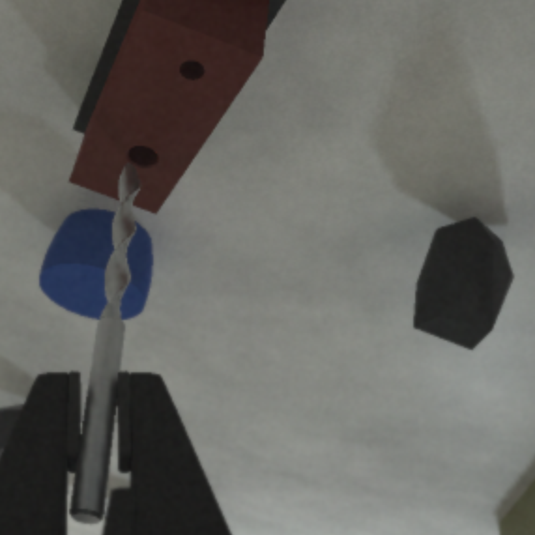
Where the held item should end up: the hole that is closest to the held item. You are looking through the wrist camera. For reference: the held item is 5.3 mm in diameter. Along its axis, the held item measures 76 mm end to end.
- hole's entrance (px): [142, 157]
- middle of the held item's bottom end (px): [131, 170]
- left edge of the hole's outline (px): [127, 153]
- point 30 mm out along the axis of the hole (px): [115, 264]
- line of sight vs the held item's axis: 43°
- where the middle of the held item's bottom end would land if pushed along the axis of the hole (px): [133, 162]
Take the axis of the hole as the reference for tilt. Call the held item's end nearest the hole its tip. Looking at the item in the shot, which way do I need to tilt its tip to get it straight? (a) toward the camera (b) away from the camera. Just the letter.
a
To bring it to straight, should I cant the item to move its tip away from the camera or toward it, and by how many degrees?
Tip toward the camera, 8°
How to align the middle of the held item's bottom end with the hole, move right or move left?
right
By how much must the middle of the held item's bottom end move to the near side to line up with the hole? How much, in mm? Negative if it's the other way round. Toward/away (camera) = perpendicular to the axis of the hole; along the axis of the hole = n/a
2.6
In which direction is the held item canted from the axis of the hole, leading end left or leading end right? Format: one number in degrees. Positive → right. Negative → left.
-5
